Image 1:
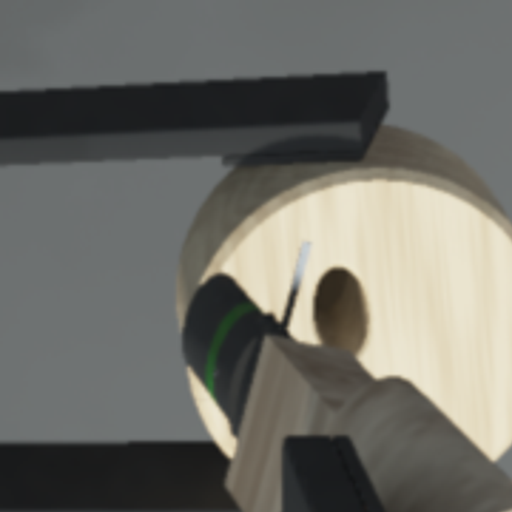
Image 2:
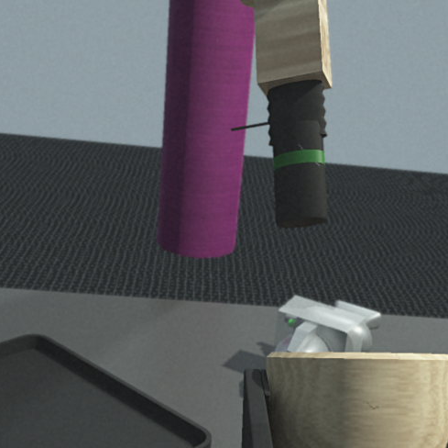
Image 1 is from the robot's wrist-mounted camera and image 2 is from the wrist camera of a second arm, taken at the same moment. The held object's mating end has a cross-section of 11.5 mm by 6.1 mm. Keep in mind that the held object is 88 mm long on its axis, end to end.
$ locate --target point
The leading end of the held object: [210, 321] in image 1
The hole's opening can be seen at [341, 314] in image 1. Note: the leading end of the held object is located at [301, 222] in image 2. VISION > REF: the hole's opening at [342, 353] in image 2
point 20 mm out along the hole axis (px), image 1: [365, 376]
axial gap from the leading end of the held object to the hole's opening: 27.2 mm
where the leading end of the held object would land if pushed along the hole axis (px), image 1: [191, 241]
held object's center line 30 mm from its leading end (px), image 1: [281, 410]
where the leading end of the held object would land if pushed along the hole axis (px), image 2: [300, 351]
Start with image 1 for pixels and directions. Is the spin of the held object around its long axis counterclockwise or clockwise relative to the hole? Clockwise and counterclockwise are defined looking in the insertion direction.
clockwise
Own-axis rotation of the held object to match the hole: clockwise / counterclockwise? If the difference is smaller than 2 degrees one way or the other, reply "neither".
counterclockwise
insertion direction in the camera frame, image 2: [-0.02, 0.99, -0.11]
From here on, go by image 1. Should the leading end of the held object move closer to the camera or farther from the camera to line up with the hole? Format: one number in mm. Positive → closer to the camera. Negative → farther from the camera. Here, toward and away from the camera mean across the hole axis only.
-14.4
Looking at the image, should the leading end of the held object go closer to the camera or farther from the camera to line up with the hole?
farther
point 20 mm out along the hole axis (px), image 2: [342, 267]
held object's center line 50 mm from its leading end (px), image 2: [291, 15]
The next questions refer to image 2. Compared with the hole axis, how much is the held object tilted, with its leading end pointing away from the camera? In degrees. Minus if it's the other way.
-8
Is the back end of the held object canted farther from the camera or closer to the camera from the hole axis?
farther
